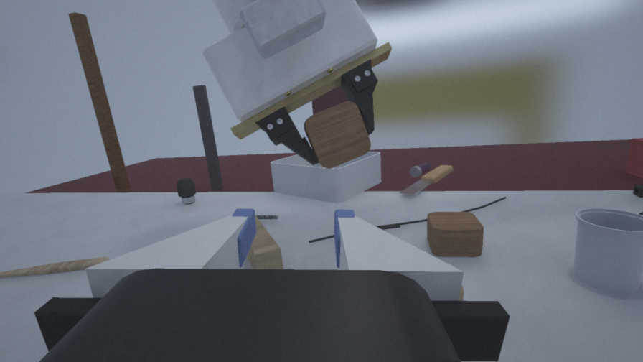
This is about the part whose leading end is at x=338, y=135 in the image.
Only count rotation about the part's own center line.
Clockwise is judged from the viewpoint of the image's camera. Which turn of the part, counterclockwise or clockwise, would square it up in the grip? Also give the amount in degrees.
6 degrees counterclockwise

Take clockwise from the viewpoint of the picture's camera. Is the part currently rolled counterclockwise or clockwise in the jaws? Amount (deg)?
6 degrees clockwise

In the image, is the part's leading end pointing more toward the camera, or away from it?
Toward

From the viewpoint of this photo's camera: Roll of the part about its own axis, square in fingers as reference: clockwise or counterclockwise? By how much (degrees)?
6 degrees clockwise
